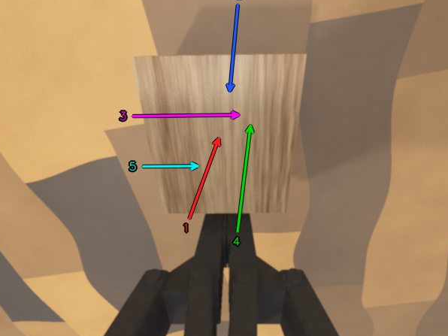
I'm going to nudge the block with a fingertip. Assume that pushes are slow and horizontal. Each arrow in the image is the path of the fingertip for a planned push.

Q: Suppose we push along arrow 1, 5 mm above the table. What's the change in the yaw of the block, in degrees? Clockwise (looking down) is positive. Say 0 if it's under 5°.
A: 0

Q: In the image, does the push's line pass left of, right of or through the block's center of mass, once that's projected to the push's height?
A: Through it

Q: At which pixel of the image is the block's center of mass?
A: (225, 125)

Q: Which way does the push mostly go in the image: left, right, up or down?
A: up

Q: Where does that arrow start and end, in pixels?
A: From (189, 218) to (218, 138)
